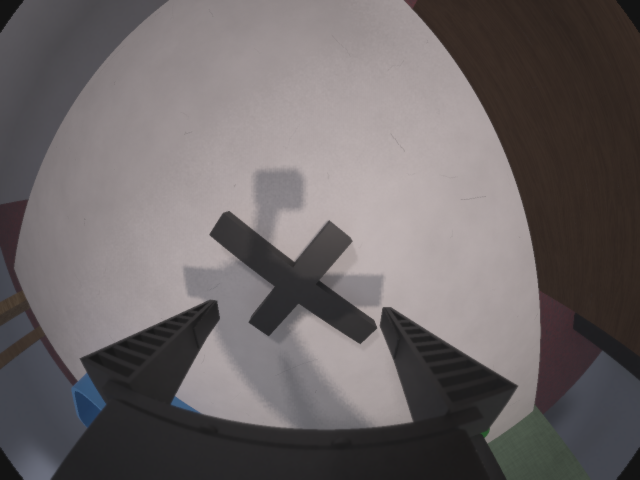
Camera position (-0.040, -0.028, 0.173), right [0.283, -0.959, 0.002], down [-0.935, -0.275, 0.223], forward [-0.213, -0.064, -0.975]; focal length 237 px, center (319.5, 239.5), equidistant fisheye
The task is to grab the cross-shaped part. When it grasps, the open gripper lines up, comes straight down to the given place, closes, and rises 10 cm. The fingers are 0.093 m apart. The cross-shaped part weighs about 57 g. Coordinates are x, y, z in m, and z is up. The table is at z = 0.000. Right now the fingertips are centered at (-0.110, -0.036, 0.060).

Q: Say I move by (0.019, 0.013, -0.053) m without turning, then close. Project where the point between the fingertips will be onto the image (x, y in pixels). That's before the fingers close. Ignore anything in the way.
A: (293, 251)

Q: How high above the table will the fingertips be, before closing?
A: 0.007 m

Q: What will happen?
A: A finger hits the cross-shaped part on the way in.

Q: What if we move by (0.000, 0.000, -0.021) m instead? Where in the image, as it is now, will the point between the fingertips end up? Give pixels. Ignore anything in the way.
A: (300, 299)

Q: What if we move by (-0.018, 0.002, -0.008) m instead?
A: (288, 331)

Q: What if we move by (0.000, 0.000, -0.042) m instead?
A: (302, 285)

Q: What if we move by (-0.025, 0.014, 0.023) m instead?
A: (257, 368)
